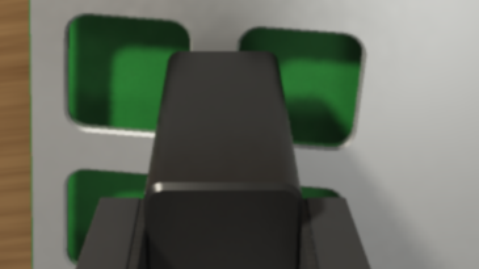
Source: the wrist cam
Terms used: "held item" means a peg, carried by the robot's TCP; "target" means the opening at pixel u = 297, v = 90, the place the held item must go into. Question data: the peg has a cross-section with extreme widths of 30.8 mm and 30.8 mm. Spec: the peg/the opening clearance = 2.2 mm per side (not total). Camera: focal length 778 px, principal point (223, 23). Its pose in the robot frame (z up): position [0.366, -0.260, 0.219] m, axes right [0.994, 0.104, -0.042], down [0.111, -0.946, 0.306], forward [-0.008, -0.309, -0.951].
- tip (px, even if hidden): (223, 100)
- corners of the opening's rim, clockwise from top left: (240, 27), (366, 37), (351, 150), (232, 140)
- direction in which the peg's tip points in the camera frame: [0.00, -0.34, 0.94]
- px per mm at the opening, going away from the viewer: 3.2
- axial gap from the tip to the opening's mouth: 5.6 mm
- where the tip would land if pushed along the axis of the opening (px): (223, 92)
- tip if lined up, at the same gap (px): (298, 97)
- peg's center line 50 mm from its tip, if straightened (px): (213, 191)
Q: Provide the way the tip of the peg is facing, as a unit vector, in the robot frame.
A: [-0.05, 0.03, -1.00]
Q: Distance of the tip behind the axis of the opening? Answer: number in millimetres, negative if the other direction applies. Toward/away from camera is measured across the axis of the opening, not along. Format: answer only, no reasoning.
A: 0.6
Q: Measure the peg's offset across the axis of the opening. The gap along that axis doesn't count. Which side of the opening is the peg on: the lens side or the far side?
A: the far side
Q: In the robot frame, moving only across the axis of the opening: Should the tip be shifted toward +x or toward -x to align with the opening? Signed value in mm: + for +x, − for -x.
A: 20.9
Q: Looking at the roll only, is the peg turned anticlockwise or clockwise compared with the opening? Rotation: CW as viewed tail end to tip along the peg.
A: anticlockwise
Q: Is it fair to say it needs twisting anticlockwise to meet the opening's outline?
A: No
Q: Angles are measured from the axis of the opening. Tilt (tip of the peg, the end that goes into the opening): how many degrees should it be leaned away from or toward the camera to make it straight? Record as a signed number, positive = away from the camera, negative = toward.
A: 2°
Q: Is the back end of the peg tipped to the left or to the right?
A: right
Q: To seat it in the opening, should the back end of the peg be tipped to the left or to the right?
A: left
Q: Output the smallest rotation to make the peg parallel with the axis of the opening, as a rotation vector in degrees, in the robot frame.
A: [-2, -3, 0]
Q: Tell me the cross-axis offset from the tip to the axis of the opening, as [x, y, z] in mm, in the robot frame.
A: [20.9, 3.3, 0.0]
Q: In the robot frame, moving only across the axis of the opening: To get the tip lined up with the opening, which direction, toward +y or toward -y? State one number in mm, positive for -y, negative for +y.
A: -3.3
